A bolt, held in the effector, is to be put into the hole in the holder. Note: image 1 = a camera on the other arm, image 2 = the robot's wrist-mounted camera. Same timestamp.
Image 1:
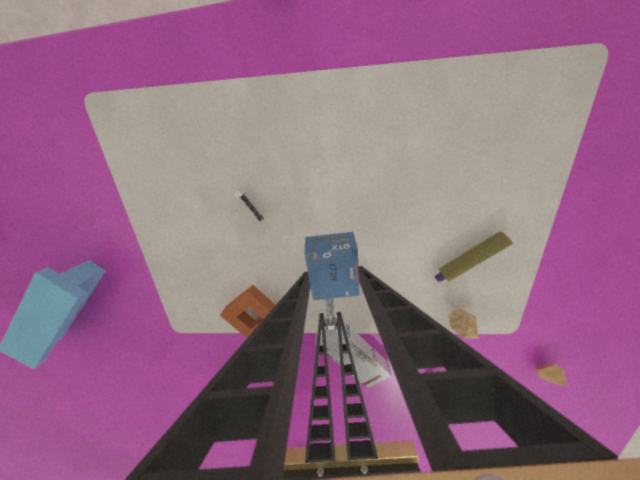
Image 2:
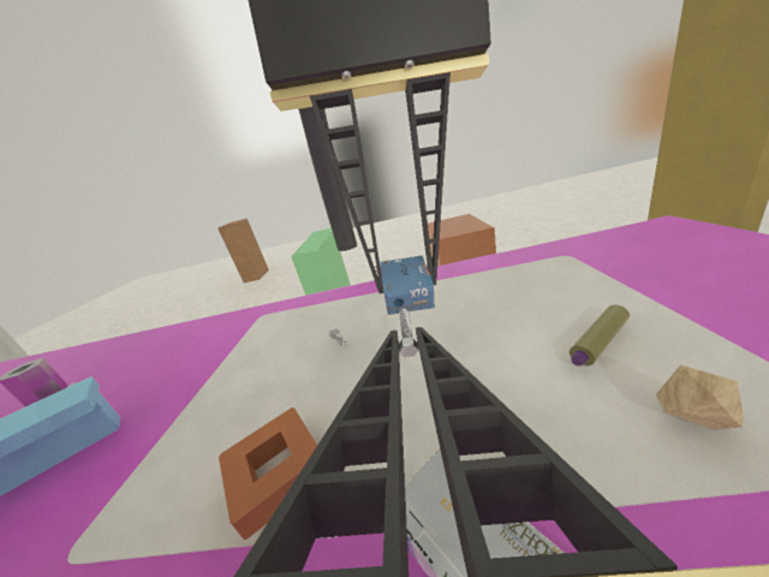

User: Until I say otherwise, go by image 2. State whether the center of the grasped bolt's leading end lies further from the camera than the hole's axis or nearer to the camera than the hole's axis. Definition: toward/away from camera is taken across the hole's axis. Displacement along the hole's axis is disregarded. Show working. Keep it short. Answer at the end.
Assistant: Image 2: tip at (404, 312), hole at (398, 302)
Image 1: tip at (329, 297), hole at (324, 293)
Let g be the gap along the axis, d the offset away from image 2's camera, and s the offset to the right in image 2
s ≈ 2.4 mm
In image 2 it looks 6.1 mm out along the axis: 0.62 g + 0.78 d - 0.01 s = 6.1
In image 1 it looks 3.2 mm out along the axis: 0.7 g - 0.71 d + 0.07 s = 3.2
Solving: g = 6.8 mm, d = 2.4 mm
So: Further
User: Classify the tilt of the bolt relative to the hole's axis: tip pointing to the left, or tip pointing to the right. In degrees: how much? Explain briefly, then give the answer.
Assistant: Tip at (404, 312)
30 mm back along its center line: (408, 350)
If it were straight, that would be at (411, 349)
The difference has a component of 2.4 px to the left
At about 1.96 px/mm, that's 2.4 / 1.96 = 1.2 mm
Its back end leans asin(1.2 / 30) = 2° that way, so its tip points to the right
So: 2 degrees right
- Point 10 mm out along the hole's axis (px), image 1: (326, 302)
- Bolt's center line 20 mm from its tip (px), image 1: (330, 315)
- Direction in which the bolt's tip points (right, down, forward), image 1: [-0.07, -0.84, -0.54]
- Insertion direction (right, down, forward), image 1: [-0.11, -0.83, -0.54]
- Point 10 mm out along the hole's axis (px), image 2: (400, 313)
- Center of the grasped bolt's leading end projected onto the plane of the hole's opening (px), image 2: (402, 305)
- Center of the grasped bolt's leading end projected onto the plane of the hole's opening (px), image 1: (328, 290)
